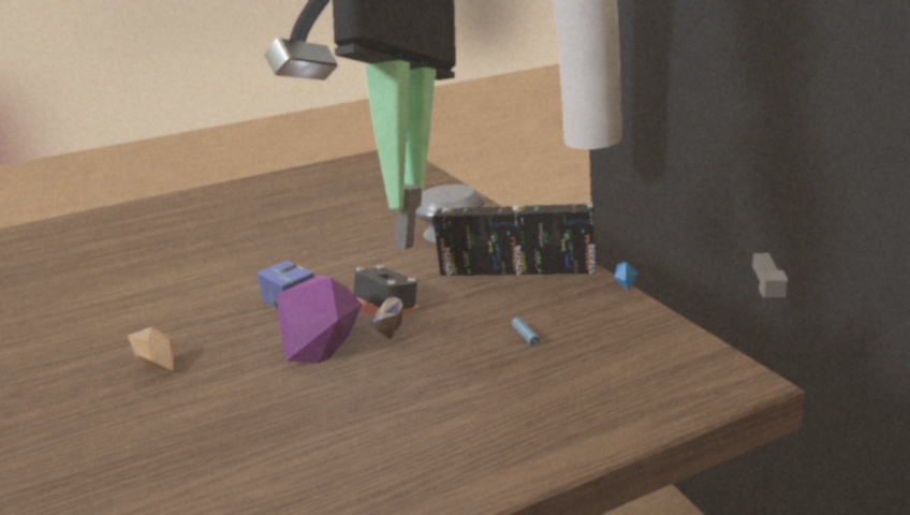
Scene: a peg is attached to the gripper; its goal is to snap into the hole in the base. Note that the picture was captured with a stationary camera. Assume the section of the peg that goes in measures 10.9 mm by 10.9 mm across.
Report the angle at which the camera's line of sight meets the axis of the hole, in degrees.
75°

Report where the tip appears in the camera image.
(403, 246)

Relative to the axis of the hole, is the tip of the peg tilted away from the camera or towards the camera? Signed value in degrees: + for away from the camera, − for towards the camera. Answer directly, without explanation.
4

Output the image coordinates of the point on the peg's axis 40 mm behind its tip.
(407, 198)

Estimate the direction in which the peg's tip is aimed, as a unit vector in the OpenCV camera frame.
[-0.10, 0.95, 0.29]

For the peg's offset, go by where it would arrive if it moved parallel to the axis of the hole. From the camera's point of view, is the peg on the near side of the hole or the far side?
The far side.

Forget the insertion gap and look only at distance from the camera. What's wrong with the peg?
Too far from the camera.

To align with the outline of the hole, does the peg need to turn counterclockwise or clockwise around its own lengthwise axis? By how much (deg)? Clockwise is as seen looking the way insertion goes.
Unclear from this view: somewhere between 28° clockwise and 10° counterclockwise. A closer look or another angle would help.

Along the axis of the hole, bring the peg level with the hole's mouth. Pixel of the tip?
(401, 273)

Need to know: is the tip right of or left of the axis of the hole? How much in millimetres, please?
right, 11.8 mm

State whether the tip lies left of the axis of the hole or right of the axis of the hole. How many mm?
right, 11.8 mm

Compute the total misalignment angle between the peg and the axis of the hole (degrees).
4°
